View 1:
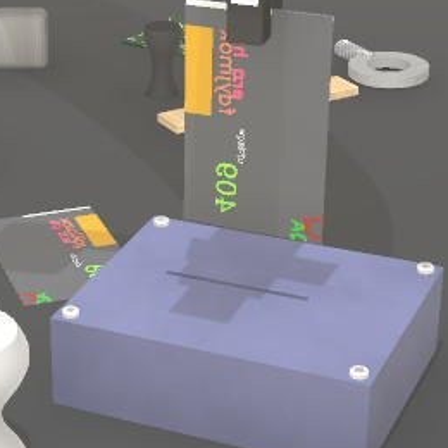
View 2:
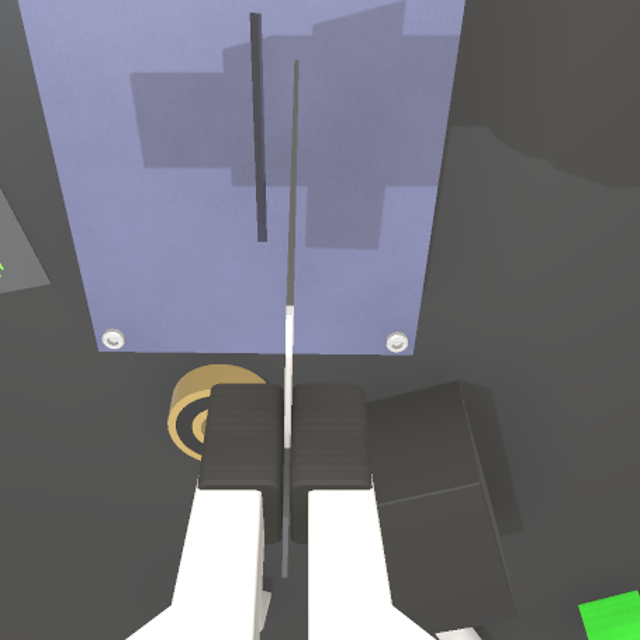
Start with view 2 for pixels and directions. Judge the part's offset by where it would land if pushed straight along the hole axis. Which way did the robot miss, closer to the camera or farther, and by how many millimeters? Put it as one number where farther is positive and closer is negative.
+2 mm
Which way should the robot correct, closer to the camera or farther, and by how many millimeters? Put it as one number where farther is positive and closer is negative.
-2 mm
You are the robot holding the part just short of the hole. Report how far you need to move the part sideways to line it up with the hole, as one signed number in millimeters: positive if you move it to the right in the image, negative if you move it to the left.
-9 mm
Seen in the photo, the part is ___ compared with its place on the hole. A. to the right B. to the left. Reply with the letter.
A
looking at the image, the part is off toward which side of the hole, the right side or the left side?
the right side
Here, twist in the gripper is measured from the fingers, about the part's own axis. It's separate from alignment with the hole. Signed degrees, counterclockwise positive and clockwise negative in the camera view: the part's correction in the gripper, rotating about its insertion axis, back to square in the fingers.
1.8°
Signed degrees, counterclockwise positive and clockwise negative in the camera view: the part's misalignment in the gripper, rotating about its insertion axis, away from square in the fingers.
-1.8°
